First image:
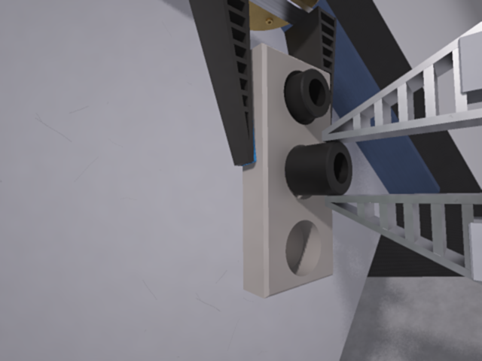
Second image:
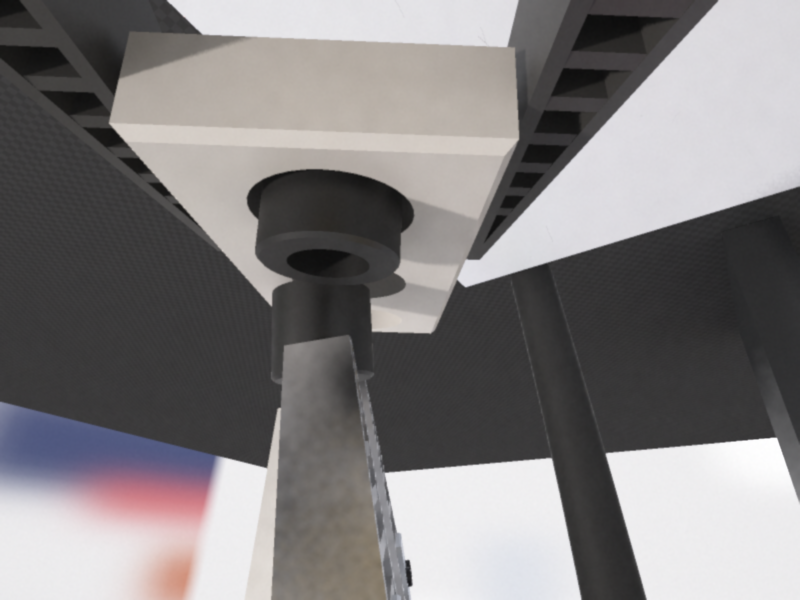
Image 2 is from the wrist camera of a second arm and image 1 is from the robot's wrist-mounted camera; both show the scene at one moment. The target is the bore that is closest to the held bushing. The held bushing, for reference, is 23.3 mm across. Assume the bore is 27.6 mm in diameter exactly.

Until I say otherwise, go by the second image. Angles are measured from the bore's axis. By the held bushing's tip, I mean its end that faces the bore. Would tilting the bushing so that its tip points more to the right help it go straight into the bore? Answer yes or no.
yes
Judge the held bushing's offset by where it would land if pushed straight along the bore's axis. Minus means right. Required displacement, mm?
-6.4 mm
